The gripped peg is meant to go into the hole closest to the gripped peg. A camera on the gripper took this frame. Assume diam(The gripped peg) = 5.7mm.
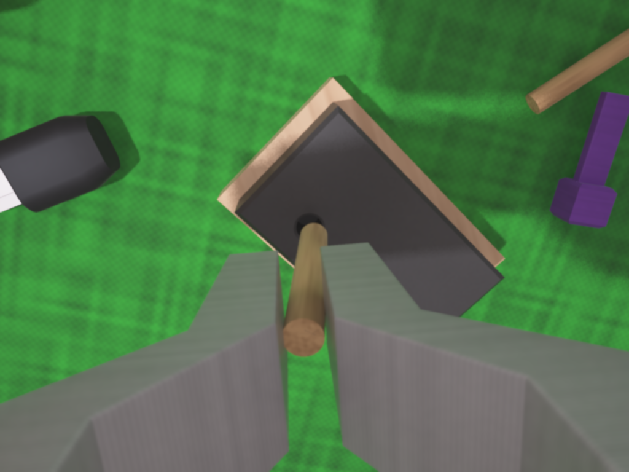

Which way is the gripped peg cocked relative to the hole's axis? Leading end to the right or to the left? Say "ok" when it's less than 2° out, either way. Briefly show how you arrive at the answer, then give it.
Leading end at (313, 236)
30 mm back along its center line: (307, 297)
If it were straight, that would be at (324, 294)
The difference has a component of 17.2 px to the left
At about 6.45 px/mm, that's 17.2 / 6.45 = 2.7 mm
Its rear end leans asin(2.7 / 30) = 5° that way, so its leading end points to the right
Final answer: right

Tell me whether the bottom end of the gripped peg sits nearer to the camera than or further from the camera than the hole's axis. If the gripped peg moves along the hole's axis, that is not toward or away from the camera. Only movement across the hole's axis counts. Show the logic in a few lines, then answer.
Leading end at (313, 236), hole at (309, 228)
Gap along the axis ≈ 8.2 mm
Pushed straight in, it lands at (311, 225)
Its miss has a component of 2.8 px nearer to the camera
Scale that way ≈ 4.26 px/mm
Offset = 2.8 / 4.26 = 0.7 mm
Final answer: nearer

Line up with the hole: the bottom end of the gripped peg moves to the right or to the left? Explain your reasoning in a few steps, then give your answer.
Leading end at (313, 236), hole at (309, 228)
Gap along the axis ≈ 8.2 mm
Pushed straight in, it lands at (311, 225)
Its miss has a component of 3.0 px to the right
Scale that way ≈ 4.44 px/mm
Offset = 3.0 / 4.44 = 0.7 mm
Final answer: left

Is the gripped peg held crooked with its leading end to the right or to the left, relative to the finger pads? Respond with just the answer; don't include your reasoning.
right

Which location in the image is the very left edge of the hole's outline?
(296, 230)

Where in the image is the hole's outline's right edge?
(322, 226)

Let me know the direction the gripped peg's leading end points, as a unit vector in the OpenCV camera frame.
[0.03, -0.31, 0.95]

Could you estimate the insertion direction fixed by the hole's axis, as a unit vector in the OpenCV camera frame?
[-0.06, -0.30, 0.95]

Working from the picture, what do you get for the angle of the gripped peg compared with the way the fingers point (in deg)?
5°

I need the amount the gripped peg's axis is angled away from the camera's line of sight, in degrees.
18°

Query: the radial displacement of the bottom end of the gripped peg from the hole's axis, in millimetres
0.9 mm
